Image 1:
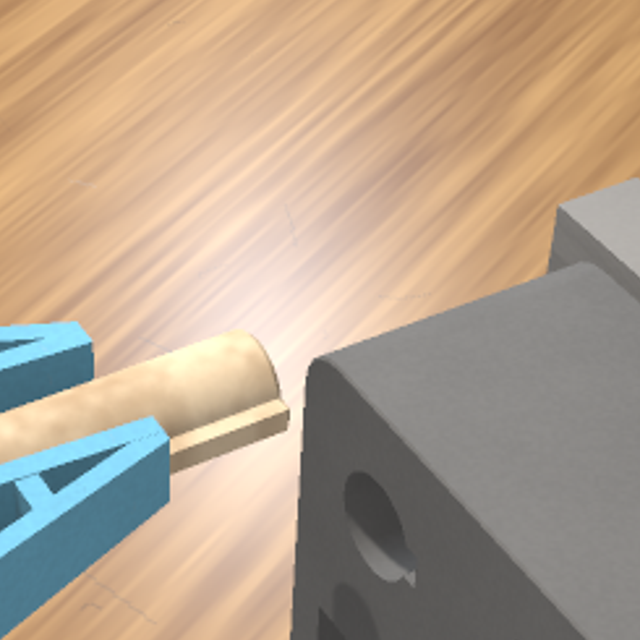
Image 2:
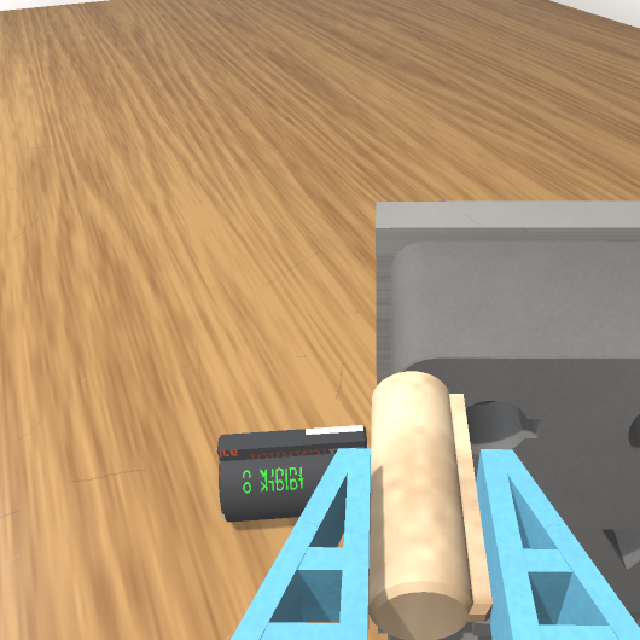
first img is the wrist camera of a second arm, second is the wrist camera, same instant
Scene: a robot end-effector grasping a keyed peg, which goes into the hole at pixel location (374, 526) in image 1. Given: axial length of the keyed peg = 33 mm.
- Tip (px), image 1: [258, 377]
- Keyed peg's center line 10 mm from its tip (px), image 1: [174, 407]
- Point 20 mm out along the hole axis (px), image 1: [212, 590]
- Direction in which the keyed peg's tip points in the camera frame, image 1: [0.88, -0.36, 0.30]
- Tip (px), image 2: [410, 396]
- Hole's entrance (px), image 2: [489, 428]
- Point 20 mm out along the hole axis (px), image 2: [508, 533]
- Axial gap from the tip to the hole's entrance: 7 mm
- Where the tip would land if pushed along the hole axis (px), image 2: [408, 364]
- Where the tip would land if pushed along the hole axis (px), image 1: [316, 356]
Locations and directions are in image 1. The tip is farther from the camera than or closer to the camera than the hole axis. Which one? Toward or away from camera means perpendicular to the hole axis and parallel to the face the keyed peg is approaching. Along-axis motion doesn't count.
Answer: Closer
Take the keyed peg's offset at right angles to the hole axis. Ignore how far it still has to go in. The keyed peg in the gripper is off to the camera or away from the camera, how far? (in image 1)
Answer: To the camera, 1 mm.
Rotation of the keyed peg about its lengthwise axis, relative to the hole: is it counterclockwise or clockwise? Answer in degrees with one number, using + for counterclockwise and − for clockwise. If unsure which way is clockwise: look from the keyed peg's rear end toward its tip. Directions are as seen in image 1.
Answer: -1
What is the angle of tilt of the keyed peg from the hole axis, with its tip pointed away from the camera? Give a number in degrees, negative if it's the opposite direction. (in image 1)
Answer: -1
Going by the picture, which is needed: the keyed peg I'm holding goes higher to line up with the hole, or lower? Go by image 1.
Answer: lower
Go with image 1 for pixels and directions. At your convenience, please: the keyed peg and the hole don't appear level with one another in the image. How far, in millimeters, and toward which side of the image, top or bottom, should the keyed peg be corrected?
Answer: Toward the bottom, 19 mm
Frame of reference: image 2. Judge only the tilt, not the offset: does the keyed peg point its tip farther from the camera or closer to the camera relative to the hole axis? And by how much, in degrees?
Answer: Closer, 1 degree
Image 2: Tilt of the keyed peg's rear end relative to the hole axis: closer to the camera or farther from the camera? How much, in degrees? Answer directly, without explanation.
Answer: Farther, 1 degree
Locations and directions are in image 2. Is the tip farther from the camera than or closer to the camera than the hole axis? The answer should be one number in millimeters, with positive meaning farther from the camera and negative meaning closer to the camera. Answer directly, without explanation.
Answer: -16
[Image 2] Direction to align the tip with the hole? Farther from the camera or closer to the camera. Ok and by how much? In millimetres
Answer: Farther, 16 mm
